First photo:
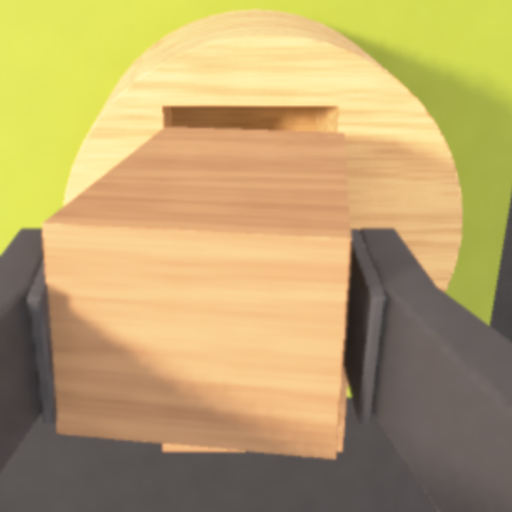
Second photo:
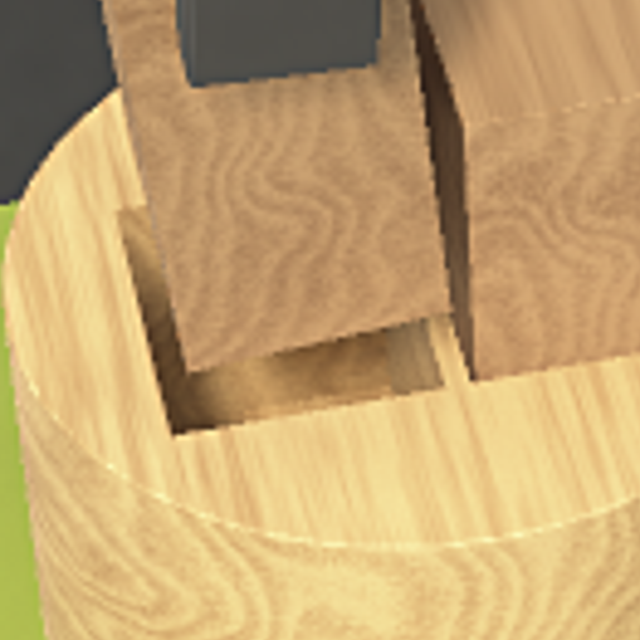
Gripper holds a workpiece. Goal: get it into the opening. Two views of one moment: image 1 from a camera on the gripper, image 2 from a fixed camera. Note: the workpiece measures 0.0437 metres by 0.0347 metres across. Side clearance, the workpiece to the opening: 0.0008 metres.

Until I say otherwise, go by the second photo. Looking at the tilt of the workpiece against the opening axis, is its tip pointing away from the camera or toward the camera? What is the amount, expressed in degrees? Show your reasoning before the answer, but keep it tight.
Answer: Tip at (286,215)
20 mm back along its center line: (269,117)
If it were straight, that would be at (277,99)
The difference has a component of 16.2 px toward the camera
At about 5.05 px/mm, that's 16.2 / 5.05 = 3.2 mm
Its tail end leans asin(3.2 / 20) = 9° that way, so its tip points away from the camera
Final answer: Away, 9°
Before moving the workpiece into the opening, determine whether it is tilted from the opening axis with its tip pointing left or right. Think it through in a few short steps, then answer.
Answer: Tip at (286,215)
20 mm back along its center line: (269,117)
If it were straight, that would be at (277,99)
The difference has a component of 9.4 px left
At about 7.8 px/mm, that's 9.4 / 7.8 = 1.2 mm
Its tail end leans asin(1.2 / 20) = 3° that way, so its tip points right
Final answer: Right
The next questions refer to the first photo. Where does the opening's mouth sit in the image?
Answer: (249,173)
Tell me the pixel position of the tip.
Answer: (251,198)
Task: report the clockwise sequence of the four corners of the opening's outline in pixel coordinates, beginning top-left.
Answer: (162,105), (339,105), (330,237), (165,237)
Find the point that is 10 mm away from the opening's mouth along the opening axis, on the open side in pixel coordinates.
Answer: (251,185)
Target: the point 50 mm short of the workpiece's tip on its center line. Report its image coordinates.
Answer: (224,265)
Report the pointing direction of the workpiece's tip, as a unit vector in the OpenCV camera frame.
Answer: [0.15, -0.32, 0.94]
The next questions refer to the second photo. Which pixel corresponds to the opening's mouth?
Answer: (276,297)
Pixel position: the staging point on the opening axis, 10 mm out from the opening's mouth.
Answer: (272,241)
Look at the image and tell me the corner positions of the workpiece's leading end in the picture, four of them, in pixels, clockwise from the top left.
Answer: (126,121), (379,64), (451,312), (187,373)
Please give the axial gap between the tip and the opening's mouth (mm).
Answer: 14.2 mm
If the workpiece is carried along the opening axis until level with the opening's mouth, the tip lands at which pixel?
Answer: (292,294)
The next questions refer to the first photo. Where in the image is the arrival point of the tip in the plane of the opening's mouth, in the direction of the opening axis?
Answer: (248,181)
